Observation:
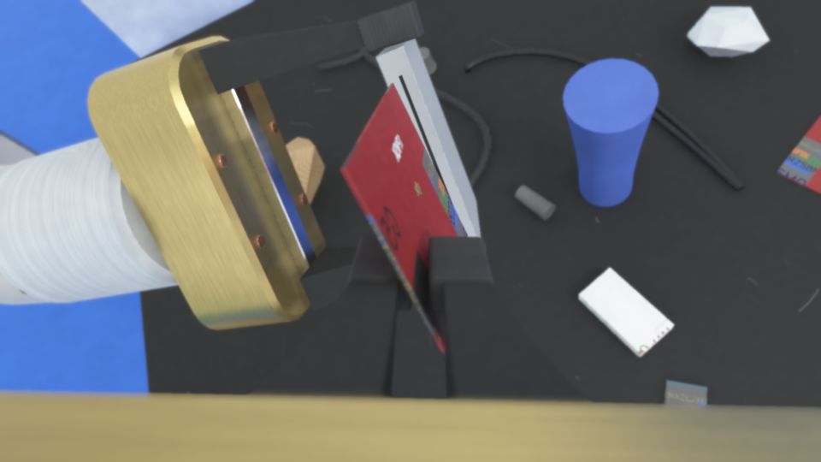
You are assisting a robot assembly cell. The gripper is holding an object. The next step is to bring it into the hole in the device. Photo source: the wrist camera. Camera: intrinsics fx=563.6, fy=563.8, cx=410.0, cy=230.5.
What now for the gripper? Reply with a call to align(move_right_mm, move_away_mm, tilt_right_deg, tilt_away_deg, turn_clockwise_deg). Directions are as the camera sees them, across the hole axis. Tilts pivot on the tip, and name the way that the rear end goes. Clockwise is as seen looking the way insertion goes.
align(-0.1, 0.0, 0, 0, 4)
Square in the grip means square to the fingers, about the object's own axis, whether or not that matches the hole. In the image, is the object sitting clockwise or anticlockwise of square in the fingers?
anticlockwise
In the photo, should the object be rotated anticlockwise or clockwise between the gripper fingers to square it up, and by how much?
It should be rotated 26.6° clockwise between the fingers.
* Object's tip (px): [431, 162]
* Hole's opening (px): [431, 155]
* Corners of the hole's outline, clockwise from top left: [399, 79], [403, 78], [460, 223], [457, 225]
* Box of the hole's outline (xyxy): [399, 78, 460, 225]
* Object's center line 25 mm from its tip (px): [428, 189]
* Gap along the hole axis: 8.7 mm
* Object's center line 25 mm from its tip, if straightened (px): [428, 189]
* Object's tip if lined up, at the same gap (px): [430, 162]
